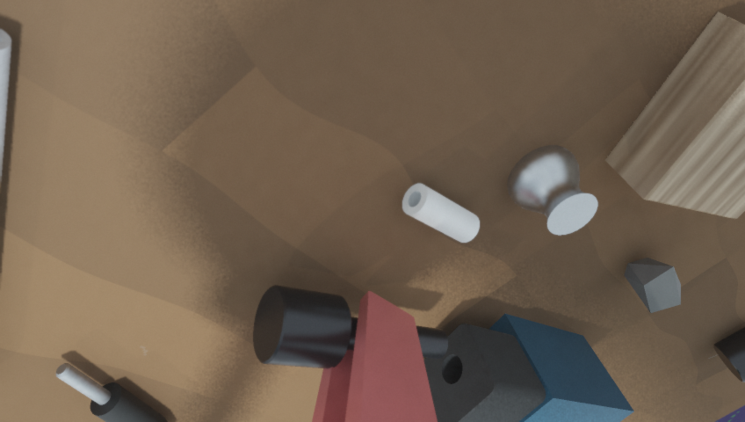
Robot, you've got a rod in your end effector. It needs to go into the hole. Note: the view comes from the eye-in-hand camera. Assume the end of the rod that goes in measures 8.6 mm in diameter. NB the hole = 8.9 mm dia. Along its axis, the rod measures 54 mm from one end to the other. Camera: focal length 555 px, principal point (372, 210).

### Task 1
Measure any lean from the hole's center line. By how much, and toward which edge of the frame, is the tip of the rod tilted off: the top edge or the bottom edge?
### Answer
4° toward the top edge

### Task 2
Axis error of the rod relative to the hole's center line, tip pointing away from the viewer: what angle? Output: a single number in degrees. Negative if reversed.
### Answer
-4

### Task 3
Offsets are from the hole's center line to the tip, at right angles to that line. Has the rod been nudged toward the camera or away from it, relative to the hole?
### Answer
Toward it

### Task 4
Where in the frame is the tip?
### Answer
(438, 343)

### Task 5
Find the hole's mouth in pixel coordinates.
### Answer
(451, 369)

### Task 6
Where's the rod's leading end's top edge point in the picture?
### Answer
(440, 328)

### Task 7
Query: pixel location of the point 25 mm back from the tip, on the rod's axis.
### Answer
(367, 335)

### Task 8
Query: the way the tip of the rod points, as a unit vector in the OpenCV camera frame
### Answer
[0.83, 0.21, 0.51]

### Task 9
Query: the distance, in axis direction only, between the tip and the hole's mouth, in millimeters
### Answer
11 mm

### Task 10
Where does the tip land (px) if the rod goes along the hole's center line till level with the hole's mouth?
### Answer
(463, 349)
